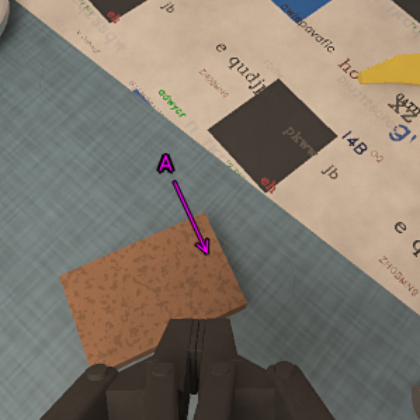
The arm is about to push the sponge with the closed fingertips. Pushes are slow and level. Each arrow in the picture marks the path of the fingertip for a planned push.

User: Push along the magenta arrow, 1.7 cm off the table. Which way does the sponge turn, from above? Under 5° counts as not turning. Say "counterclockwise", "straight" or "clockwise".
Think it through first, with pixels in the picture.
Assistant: The push goes from (174, 182) to (206, 252).
In the picture, it goes mostly down.
The center of mass is at (155, 292).
The push's line passes right of the center of mass.
Pushing down, right of the center of mass, turns it clockwise.
Answer: clockwise
